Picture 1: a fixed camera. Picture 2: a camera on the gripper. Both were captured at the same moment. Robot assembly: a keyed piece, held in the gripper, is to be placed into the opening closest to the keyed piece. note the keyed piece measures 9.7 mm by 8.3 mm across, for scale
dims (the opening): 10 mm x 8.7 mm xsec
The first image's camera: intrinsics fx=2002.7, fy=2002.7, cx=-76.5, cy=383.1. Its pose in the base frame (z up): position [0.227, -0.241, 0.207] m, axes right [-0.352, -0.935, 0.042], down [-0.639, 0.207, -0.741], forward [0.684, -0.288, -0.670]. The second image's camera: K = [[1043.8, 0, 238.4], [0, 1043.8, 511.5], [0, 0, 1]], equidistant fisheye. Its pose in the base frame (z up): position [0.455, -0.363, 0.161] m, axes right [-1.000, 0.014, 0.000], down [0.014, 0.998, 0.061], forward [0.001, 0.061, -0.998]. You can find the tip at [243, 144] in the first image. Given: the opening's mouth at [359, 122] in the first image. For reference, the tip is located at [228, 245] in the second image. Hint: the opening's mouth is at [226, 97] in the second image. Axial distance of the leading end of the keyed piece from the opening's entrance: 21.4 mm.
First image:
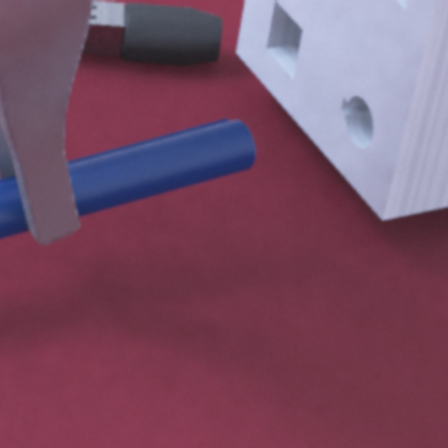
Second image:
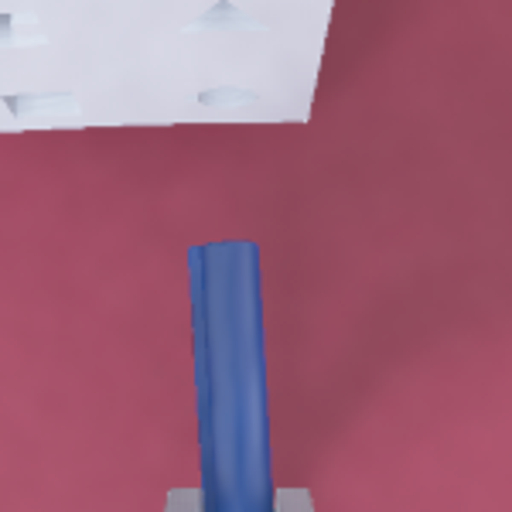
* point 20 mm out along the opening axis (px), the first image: [251, 142]
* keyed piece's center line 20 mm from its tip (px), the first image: [133, 174]
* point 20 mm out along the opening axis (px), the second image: [228, 234]
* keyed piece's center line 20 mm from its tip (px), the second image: [236, 390]
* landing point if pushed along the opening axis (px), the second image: [226, 97]
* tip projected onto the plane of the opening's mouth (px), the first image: [359, 121]
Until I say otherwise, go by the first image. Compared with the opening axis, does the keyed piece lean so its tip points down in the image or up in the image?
up
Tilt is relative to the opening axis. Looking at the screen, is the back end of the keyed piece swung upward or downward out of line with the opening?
downward
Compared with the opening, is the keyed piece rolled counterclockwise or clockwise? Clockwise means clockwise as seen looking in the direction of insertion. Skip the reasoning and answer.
clockwise
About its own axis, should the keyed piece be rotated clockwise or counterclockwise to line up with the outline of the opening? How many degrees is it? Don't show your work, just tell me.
7° counterclockwise
